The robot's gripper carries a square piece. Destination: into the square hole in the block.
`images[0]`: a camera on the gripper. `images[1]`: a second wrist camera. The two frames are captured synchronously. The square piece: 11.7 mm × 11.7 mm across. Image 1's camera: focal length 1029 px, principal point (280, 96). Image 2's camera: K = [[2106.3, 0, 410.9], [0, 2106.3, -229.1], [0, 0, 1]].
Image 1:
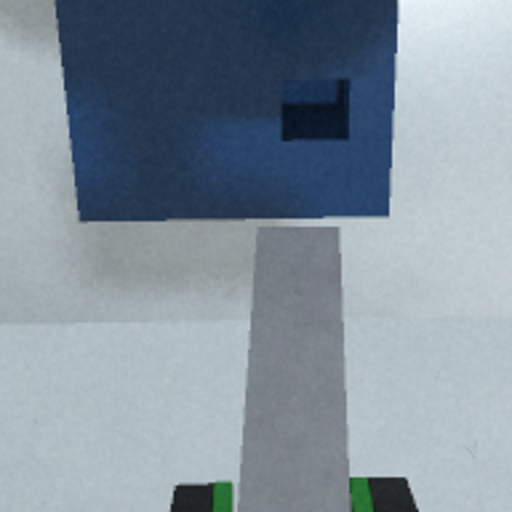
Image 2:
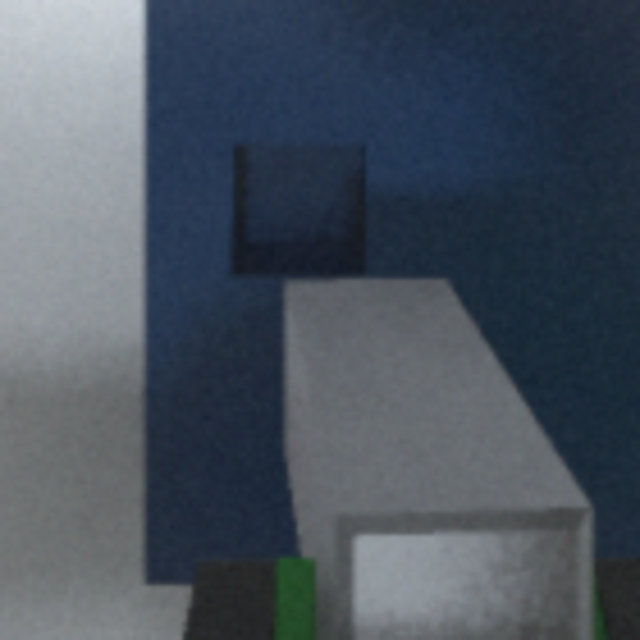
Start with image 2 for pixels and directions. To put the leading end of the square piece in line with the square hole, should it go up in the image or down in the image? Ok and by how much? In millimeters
Down, 0.1 mm
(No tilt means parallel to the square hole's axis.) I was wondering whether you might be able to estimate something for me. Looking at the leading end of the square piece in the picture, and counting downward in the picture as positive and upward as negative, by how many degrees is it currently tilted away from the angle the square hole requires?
+5°
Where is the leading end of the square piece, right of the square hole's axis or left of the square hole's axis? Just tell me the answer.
Right
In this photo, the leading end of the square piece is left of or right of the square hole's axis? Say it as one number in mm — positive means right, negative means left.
+4.7
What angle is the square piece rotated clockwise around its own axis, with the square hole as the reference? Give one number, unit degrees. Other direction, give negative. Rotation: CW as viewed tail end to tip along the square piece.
0
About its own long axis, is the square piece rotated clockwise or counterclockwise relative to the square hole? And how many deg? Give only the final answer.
0°
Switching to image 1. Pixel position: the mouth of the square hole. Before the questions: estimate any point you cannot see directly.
(315, 110)
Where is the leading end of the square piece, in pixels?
(298, 254)
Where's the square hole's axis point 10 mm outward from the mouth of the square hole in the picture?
(318, 135)
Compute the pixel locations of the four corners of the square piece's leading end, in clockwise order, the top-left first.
(262, 226), (334, 227), (332, 281), (263, 281)
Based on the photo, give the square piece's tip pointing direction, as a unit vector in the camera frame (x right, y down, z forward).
[0.03, -0.52, 0.85]
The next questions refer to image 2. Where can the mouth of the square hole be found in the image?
(299, 210)
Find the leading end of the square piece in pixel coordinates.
(364, 358)
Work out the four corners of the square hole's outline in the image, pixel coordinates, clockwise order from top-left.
(232, 144), (366, 143), (365, 276), (231, 277)
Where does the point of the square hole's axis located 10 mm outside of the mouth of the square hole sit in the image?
(299, 237)
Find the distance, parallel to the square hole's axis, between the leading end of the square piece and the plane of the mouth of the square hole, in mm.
46.0 mm
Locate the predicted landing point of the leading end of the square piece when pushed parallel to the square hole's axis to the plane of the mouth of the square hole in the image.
(349, 208)
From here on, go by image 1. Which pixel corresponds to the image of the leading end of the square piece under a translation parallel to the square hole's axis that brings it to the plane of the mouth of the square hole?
(289, 111)
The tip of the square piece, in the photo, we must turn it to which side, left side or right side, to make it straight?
left
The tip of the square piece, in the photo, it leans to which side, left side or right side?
right
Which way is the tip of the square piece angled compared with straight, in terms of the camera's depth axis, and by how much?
Toward the camera, 5°
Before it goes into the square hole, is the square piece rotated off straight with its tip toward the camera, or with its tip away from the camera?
It's rotated with its tip toward the camera.
